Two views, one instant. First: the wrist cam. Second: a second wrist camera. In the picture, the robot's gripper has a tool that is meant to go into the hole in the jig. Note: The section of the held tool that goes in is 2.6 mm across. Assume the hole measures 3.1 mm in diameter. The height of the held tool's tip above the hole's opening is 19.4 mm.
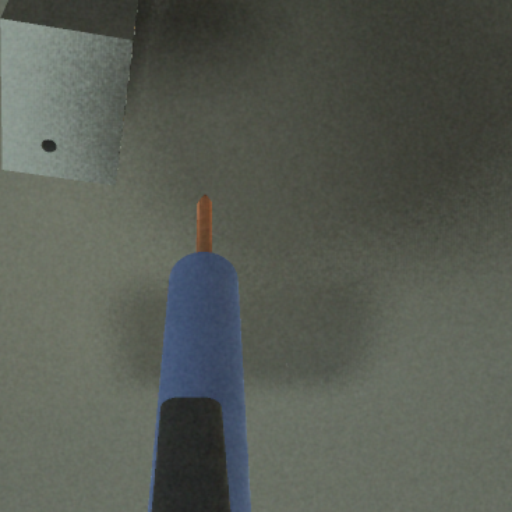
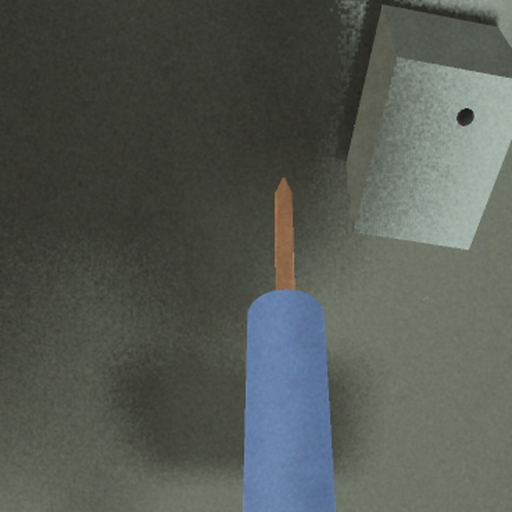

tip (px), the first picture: [205, 194]
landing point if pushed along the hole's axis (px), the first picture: [203, 137]
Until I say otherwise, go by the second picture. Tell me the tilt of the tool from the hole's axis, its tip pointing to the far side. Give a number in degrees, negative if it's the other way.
-11
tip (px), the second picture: [283, 178]
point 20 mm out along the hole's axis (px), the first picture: [33, 205]
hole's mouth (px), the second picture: [465, 117]
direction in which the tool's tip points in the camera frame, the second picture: [-0.02, -0.82, 0.57]
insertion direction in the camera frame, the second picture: [0.00, -0.70, 0.71]
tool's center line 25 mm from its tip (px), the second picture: [285, 291]
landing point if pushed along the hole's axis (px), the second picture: [285, 128]
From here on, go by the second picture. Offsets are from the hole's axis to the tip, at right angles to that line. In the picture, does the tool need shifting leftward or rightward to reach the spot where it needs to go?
It needs shifting rightward.
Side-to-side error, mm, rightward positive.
-31.4 mm
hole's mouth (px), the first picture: [48, 145]
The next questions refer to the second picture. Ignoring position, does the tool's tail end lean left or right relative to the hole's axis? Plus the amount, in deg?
1° left
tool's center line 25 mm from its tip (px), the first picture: [203, 265]
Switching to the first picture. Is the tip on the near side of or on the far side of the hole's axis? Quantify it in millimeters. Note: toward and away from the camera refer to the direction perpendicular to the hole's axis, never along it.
7.1 mm to the near side
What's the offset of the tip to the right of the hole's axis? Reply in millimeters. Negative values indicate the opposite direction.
31.2
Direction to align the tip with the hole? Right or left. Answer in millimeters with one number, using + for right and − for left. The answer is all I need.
-31.2
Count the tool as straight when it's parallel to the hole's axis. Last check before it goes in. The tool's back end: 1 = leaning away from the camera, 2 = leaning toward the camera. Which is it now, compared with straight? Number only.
2
